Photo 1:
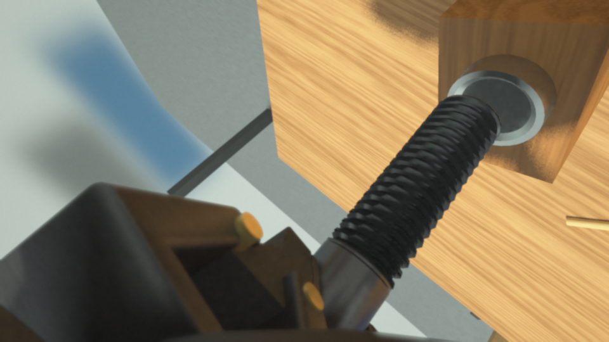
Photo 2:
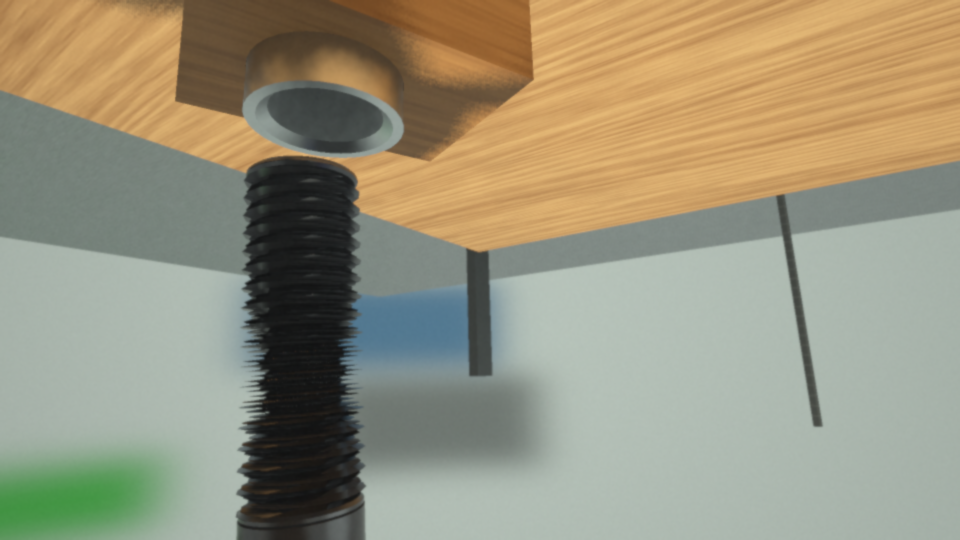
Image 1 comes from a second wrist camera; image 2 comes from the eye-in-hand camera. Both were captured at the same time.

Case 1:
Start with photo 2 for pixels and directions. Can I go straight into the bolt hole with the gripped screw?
Not yet. Tilt the gripped screw's tail end 2° left, pivoting on its tip. Shift the gripped screw 3.6 mm right and 2.0 mm towards the camera. Then push it straight in.
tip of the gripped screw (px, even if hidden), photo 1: (467, 119)
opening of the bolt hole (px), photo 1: (490, 110)
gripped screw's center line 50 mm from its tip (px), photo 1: (371, 245)
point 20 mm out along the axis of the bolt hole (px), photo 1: (459, 150)
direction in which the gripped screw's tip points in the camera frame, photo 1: [0.65, -0.69, 0.32]
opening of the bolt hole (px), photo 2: (326, 124)
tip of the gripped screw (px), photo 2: (303, 176)
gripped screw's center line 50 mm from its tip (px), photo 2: (303, 463)
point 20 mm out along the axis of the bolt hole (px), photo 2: (322, 228)
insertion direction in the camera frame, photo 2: [-0.03, -0.98, 0.21]
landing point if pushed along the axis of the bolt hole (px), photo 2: (306, 127)
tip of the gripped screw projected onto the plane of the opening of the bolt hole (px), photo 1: (482, 101)
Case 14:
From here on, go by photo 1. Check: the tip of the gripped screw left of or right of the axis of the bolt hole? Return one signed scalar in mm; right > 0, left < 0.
-3.7
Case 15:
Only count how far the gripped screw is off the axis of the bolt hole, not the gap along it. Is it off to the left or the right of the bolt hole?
left
